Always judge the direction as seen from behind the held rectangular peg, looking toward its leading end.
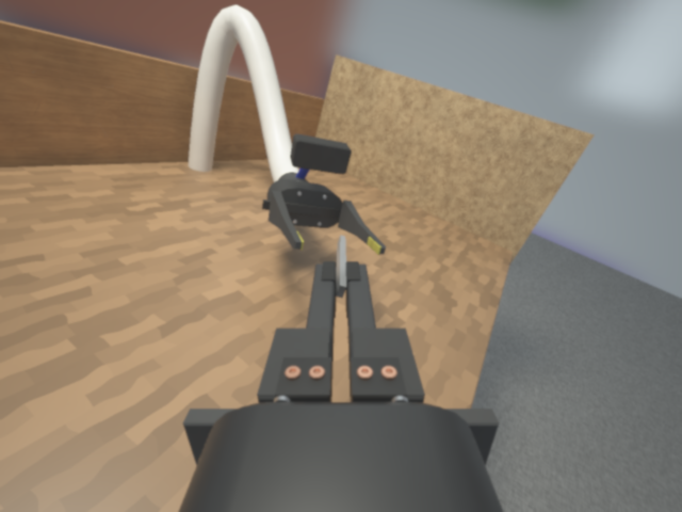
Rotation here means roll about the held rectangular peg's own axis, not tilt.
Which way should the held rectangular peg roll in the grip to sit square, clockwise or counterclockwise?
counterclockwise
